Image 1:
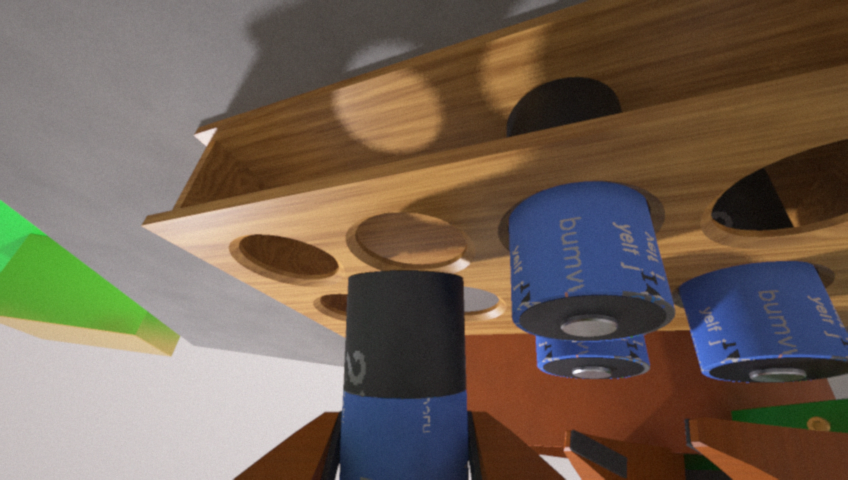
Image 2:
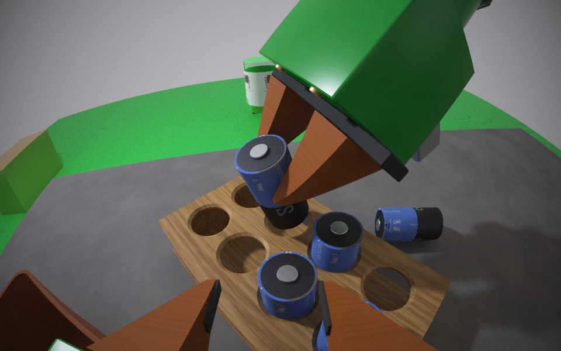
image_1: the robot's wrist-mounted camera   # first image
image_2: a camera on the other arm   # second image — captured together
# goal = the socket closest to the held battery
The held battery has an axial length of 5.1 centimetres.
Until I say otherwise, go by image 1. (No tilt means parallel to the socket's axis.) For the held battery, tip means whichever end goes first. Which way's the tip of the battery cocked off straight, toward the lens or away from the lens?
Toward
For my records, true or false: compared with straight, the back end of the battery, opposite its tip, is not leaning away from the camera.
False
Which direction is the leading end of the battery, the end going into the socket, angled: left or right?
left
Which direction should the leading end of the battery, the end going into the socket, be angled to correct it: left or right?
right
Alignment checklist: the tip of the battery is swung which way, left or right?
left
